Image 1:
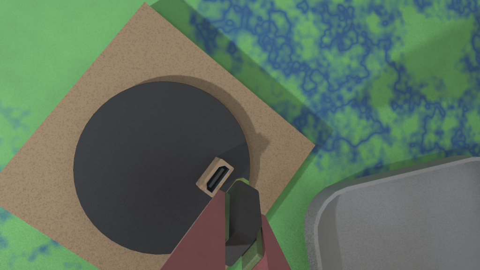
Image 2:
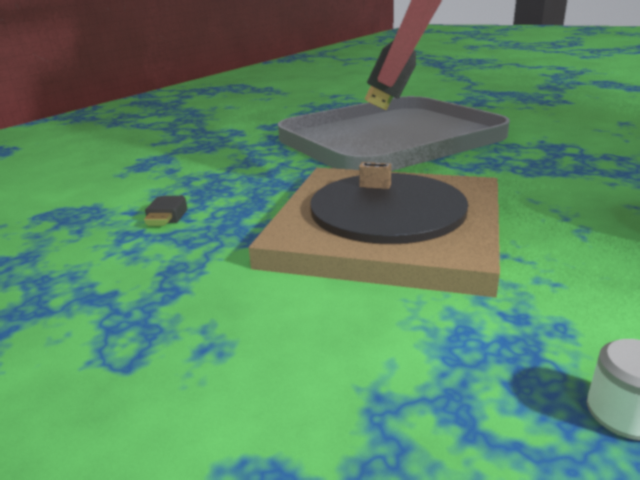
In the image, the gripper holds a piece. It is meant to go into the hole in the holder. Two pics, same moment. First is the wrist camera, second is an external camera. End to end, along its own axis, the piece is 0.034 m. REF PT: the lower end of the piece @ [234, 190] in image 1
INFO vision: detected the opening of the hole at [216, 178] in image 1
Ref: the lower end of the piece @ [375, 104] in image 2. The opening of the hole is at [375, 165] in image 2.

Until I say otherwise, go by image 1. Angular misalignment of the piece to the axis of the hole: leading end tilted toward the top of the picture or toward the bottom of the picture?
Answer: up
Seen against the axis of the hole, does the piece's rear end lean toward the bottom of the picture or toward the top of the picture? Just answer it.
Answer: down
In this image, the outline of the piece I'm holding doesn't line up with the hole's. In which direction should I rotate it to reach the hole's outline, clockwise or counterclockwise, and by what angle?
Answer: Clockwise, 7°.
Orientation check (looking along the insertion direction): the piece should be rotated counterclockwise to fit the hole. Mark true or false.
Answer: False
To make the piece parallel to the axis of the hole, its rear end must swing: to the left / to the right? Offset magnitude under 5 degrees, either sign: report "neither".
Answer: right
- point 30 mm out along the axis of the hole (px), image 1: [230, 188]
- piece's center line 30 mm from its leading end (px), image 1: [233, 240]
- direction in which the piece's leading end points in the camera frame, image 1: [-0.01, -0.41, 0.91]
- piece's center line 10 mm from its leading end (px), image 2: [383, 88]
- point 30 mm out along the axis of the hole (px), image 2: [375, 115]
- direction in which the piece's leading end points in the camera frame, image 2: [-0.40, 0.78, 0.47]
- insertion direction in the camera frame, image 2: [0.04, 0.89, 0.46]
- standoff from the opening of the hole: 35.9 mm
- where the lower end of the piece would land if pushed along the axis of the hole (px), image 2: [375, 165]
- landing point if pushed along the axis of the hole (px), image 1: [216, 178]
